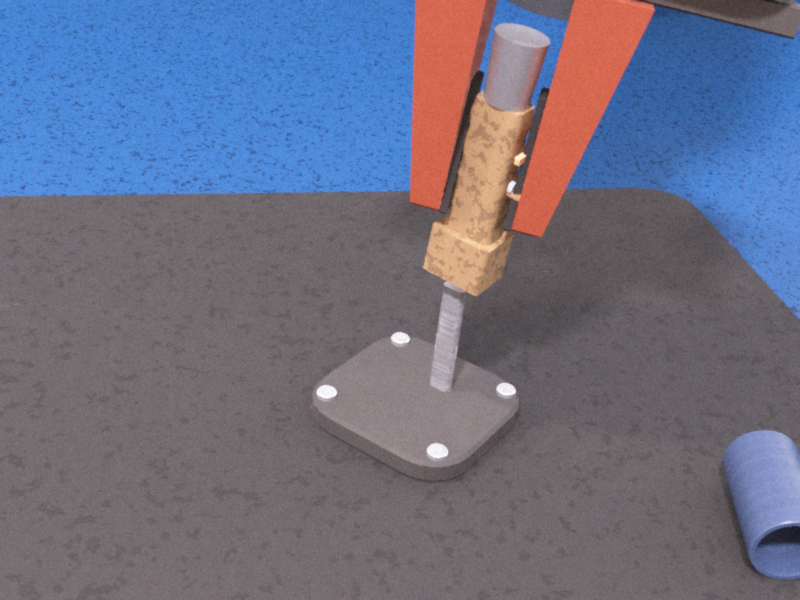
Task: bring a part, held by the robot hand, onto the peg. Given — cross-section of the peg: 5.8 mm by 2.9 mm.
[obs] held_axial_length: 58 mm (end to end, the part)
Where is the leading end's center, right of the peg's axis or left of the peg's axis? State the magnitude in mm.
right, 1 mm
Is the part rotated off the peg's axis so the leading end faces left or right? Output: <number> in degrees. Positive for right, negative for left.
-5
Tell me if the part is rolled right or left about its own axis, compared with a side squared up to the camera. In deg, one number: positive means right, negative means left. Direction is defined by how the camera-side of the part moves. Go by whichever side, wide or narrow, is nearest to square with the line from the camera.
-24
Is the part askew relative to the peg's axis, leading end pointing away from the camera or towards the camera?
away
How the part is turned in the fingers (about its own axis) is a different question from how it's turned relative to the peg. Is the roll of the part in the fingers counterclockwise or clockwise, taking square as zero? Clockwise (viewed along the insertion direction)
clockwise
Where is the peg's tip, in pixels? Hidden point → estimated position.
(455, 286)
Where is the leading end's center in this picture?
(462, 272)
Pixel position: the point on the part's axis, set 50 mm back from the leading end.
(513, 70)
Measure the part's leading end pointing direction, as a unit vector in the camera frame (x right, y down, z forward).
[-0.17, 0.80, 0.58]
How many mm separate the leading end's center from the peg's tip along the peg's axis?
4 mm
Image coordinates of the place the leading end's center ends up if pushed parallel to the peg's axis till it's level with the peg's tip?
(459, 288)
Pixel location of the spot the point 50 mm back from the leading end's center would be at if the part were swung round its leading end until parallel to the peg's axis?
(494, 62)
